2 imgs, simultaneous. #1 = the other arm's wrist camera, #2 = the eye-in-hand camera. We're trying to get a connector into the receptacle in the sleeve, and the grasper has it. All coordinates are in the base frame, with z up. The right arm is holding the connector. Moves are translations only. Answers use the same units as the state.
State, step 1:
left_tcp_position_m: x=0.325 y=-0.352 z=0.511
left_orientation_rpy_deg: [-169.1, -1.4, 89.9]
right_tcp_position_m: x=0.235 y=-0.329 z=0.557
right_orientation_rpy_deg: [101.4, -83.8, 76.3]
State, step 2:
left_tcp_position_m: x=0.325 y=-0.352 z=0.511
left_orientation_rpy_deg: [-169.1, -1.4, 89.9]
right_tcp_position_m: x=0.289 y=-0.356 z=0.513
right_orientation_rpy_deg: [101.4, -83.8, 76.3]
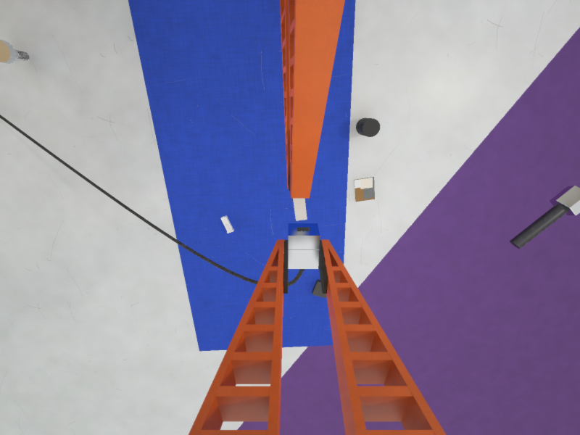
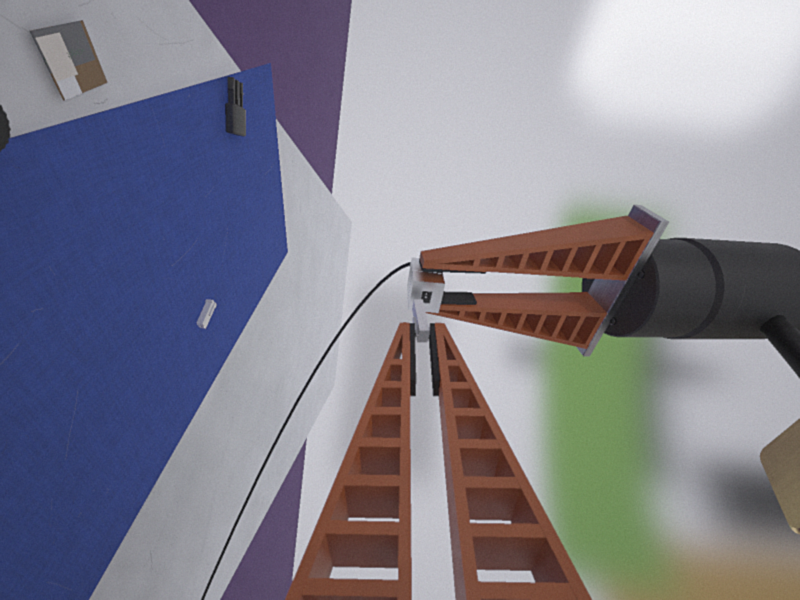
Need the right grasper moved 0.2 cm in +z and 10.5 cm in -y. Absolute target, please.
x=0.289 y=-0.461 z=0.515
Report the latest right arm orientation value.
[101.4, -83.8, 76.3]
